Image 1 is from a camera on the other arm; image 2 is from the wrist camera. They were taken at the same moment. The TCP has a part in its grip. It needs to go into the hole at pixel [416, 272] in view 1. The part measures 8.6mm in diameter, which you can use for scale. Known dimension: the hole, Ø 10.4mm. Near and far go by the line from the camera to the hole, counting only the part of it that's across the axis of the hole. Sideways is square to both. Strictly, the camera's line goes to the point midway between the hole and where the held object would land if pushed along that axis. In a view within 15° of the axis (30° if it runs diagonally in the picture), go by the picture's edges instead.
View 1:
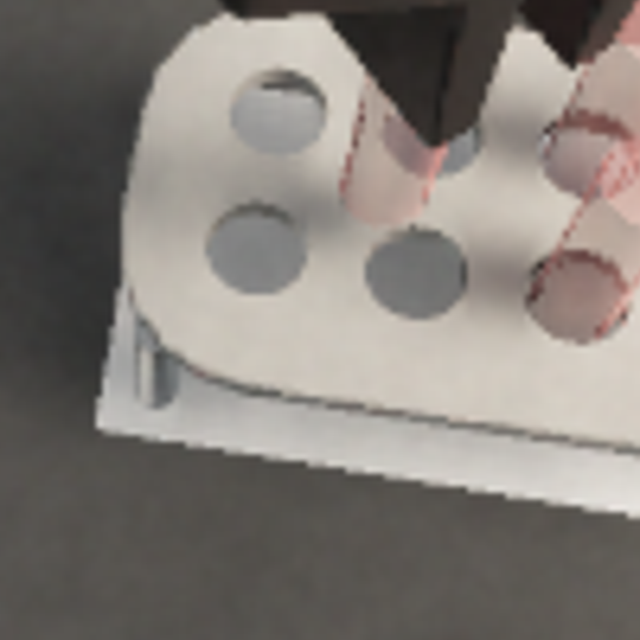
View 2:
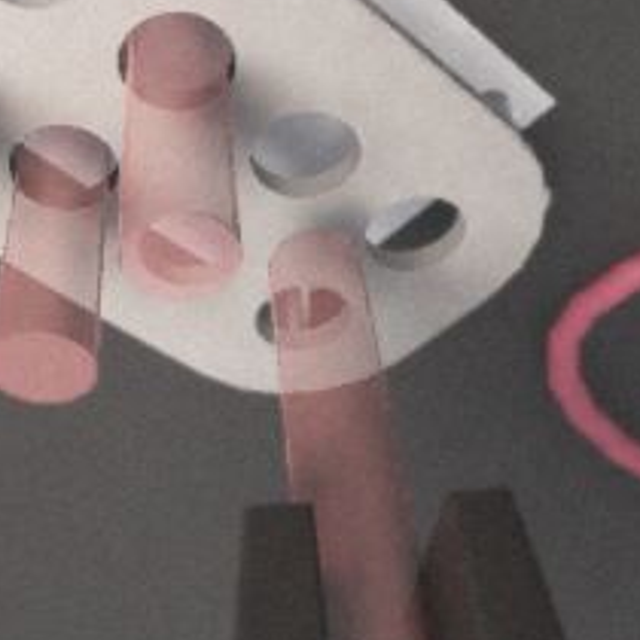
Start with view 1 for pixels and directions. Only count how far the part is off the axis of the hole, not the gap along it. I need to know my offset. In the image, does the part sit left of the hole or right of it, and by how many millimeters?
Left of it, 5.6 mm
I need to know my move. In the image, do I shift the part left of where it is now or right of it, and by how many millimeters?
Right of it, 5.6 mm
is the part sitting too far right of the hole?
no
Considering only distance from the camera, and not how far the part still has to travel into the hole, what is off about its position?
It is too far from the camera
